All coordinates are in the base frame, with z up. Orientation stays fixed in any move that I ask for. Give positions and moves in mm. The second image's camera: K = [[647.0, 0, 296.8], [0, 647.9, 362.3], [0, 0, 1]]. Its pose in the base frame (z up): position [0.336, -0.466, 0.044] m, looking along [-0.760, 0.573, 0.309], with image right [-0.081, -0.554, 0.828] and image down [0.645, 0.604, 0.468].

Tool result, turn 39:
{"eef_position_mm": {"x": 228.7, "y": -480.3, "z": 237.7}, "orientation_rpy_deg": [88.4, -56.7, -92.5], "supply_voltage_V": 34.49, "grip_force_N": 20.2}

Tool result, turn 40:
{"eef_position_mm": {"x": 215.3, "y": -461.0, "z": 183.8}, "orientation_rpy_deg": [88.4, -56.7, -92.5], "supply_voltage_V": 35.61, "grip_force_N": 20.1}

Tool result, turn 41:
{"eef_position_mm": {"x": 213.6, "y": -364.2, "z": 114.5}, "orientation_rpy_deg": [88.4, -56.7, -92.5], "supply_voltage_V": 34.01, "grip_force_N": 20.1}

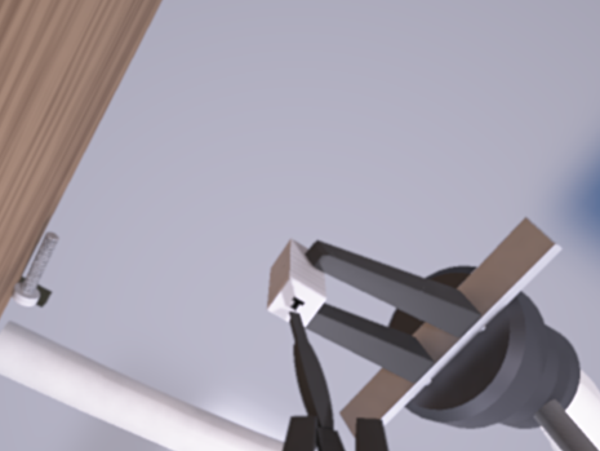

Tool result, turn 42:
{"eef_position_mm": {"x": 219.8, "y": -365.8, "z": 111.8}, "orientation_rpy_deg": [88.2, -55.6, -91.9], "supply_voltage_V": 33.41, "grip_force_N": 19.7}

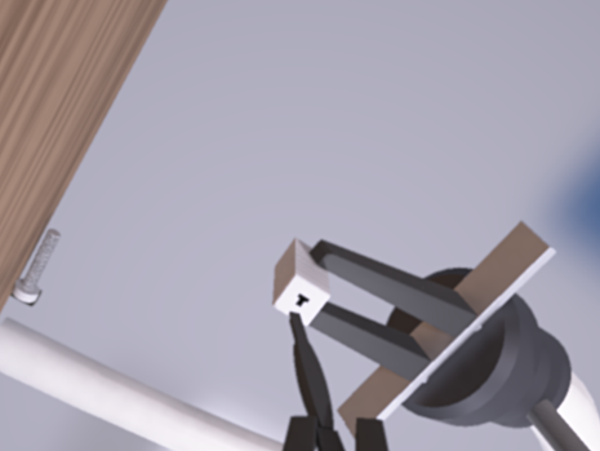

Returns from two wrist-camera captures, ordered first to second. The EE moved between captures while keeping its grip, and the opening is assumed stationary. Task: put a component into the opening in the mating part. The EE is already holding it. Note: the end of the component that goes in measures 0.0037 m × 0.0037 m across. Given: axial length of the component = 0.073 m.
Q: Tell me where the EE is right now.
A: {"x": 219.8, "y": -365.8, "z": 111.8}
